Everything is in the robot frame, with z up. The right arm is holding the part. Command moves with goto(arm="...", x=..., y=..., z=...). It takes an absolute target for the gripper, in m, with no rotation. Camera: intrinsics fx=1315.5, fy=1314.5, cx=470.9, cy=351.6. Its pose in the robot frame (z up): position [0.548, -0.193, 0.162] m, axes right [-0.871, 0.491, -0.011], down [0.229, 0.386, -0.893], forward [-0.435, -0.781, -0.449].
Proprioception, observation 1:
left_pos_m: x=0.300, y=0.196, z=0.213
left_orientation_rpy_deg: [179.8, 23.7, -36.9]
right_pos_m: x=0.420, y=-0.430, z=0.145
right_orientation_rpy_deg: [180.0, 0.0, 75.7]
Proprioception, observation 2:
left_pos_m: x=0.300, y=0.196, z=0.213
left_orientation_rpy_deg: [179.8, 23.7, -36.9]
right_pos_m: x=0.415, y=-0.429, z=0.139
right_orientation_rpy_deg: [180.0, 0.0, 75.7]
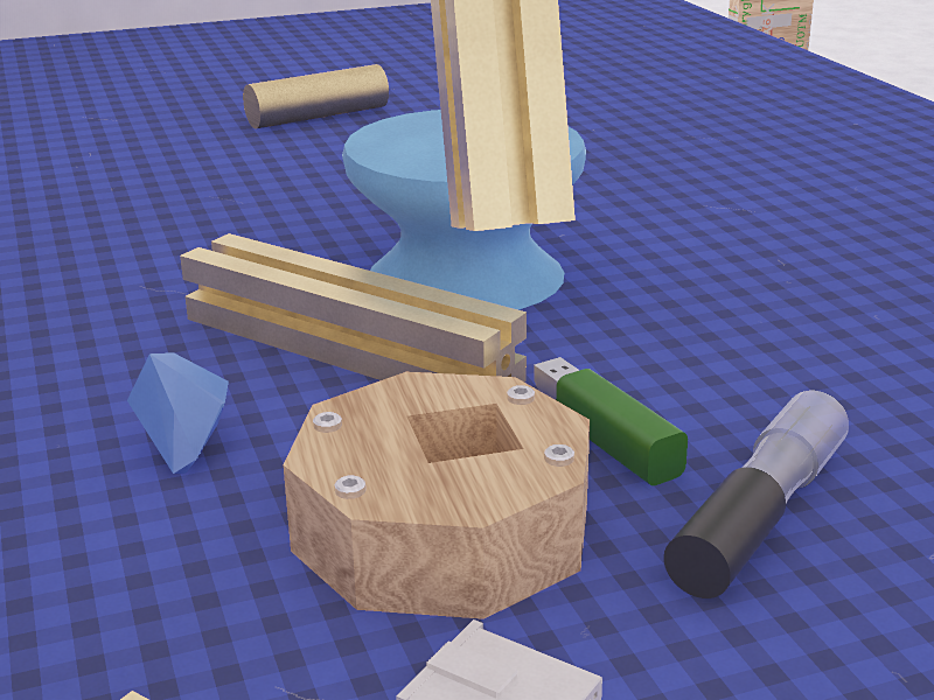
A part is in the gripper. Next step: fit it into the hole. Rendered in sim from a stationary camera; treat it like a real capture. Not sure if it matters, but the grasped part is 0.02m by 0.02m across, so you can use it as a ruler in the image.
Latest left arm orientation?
[179.8, 23.7, -36.9]
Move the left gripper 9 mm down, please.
goto(arm="left", x=0.300, y=0.196, z=0.204)
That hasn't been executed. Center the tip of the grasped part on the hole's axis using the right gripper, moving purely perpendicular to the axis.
goto(arm="right", x=0.425, y=-0.431, z=0.139)
